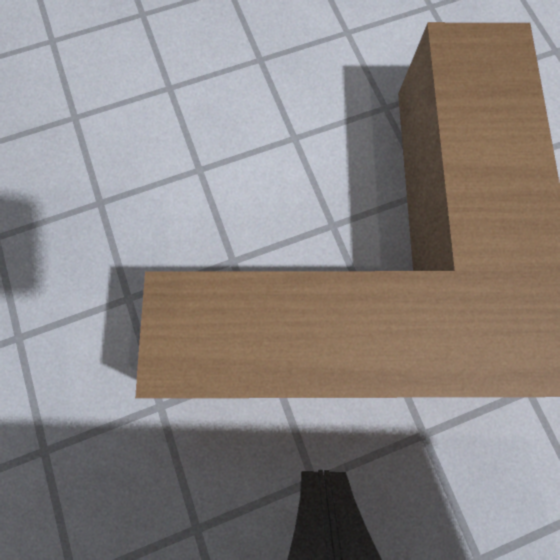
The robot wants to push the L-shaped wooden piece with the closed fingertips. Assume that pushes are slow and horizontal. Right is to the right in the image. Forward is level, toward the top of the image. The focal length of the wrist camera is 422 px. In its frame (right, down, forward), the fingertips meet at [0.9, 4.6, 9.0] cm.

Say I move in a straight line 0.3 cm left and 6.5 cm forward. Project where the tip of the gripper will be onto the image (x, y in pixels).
[302, 214]

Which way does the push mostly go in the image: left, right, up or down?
up

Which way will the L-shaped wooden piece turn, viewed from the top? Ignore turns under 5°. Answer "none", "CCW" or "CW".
CW

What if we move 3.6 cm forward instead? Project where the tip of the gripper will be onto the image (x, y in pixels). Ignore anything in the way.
[317, 327]
